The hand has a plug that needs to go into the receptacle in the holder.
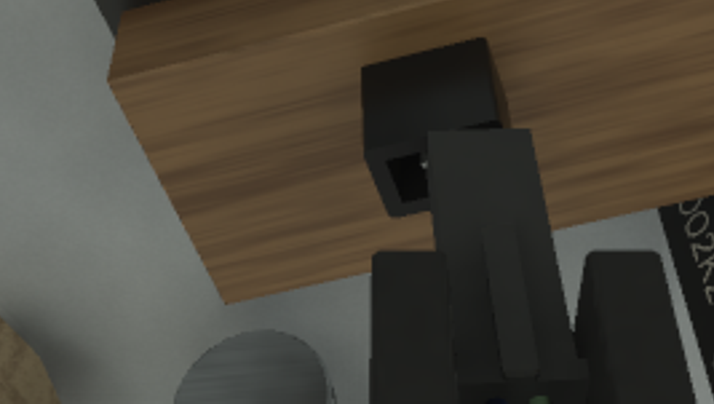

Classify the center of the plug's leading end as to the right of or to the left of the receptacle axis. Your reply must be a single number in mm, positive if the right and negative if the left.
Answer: +4.1
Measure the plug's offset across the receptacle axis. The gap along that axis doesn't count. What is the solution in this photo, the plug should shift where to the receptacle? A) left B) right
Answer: A
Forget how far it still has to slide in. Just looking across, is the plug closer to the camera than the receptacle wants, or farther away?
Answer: closer
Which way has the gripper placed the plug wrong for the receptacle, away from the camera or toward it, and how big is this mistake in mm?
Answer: Toward the camera, 3.7 mm.
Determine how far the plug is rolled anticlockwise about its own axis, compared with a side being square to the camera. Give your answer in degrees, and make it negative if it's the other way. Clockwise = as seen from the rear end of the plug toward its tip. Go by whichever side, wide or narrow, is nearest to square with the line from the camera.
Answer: -9.4
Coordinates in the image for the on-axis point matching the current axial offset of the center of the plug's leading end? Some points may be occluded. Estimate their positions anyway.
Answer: x=443, y=174
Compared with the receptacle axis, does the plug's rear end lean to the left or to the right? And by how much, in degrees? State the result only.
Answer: Right, 0.8 deg
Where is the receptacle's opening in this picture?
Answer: x=443, y=170
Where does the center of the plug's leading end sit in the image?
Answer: x=477, y=147
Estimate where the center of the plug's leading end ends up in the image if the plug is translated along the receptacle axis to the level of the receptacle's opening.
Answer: x=476, y=143
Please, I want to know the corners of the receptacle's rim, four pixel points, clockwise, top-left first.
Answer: x=385, y=160, x=485, y=136, x=501, y=180, x=402, y=203
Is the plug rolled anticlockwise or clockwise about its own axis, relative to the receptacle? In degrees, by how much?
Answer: Clockwise, 17.3 deg
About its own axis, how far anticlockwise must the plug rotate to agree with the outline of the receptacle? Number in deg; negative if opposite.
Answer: +17.3
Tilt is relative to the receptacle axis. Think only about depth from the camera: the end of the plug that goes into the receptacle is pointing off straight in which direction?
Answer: Toward the camera
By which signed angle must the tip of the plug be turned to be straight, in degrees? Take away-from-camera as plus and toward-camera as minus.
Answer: +6.0°
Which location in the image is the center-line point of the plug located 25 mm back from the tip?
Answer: x=511, y=361
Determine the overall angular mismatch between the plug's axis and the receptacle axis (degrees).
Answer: 6.0 deg
